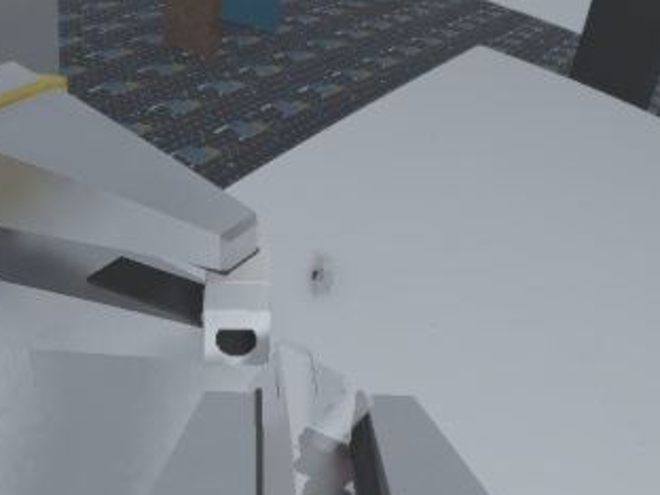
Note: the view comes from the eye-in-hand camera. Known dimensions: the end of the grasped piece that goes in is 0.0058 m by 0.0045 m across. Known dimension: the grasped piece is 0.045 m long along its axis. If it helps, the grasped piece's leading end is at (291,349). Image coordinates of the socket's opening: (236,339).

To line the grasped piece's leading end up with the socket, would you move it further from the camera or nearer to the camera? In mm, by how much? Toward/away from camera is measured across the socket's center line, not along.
0 mm
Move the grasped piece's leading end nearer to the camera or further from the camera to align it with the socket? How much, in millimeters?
0 mm
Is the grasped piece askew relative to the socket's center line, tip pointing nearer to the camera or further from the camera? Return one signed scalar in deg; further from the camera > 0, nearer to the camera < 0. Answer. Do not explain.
-1
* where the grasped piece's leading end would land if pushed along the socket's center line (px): (291,340)
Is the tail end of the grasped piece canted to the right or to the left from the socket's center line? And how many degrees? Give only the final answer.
2 degrees right
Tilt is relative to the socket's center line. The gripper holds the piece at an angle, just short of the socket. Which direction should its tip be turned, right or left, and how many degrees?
Right, 2 degrees
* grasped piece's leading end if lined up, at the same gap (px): (235,348)
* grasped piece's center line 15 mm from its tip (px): (299,412)
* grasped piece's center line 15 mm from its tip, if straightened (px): (296,411)
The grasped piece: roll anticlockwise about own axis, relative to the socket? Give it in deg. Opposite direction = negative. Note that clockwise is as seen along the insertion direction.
-30
